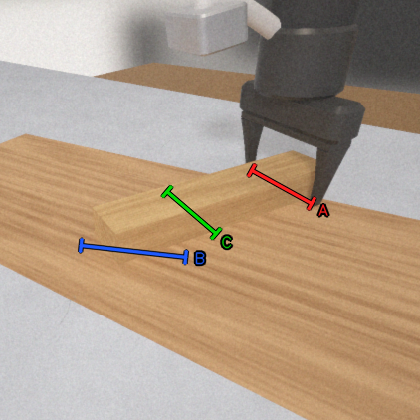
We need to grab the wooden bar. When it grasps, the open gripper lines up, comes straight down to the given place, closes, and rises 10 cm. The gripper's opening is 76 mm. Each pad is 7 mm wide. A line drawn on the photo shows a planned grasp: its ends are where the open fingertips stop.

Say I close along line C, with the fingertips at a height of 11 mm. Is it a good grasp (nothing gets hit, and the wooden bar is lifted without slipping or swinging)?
Yes
